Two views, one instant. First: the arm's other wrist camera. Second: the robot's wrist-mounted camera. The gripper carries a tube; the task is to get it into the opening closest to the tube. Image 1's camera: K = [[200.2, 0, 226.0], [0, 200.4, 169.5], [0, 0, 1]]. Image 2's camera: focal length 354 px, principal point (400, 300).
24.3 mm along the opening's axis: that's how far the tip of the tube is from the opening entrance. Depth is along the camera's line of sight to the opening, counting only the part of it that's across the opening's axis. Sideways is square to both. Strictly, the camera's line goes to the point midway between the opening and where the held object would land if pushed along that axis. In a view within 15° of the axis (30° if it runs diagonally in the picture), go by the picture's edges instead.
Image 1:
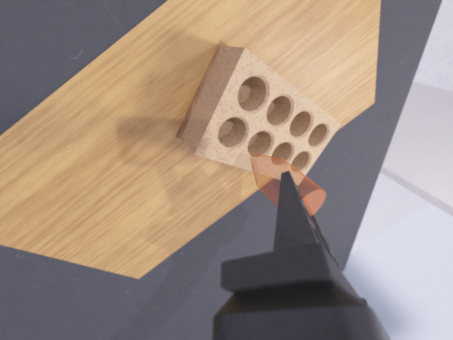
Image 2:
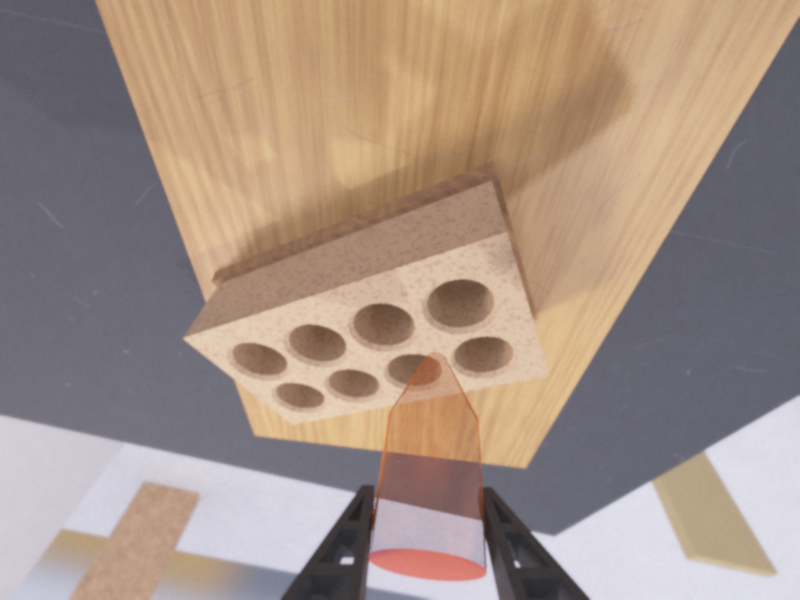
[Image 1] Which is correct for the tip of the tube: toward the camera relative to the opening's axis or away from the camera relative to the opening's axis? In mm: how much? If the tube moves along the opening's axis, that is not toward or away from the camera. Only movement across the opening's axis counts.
away, 8.7 mm
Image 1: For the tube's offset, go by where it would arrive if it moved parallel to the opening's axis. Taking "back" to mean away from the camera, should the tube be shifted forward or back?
forward
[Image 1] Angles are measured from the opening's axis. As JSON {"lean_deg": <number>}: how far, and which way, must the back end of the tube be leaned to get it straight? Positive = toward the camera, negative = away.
{"lean_deg": 3}
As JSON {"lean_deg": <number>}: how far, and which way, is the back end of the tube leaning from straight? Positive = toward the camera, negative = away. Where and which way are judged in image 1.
{"lean_deg": -3}
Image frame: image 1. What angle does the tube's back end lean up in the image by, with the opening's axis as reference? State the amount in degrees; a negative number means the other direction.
-1
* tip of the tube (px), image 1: (253, 157)
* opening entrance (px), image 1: (233, 133)
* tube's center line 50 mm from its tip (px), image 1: (306, 205)
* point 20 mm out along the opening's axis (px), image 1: (246, 144)
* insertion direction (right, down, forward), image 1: [-0.43, -0.50, 0.75]
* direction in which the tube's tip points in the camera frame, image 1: [-0.45, -0.54, 0.71]
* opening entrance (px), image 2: (460, 308)
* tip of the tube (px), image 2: (436, 358)
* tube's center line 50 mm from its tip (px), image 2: (426, 558)
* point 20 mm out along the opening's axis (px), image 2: (464, 352)
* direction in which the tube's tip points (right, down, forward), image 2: [0.11, -0.66, 0.74]
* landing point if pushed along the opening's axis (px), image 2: (434, 302)
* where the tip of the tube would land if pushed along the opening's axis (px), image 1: (237, 143)
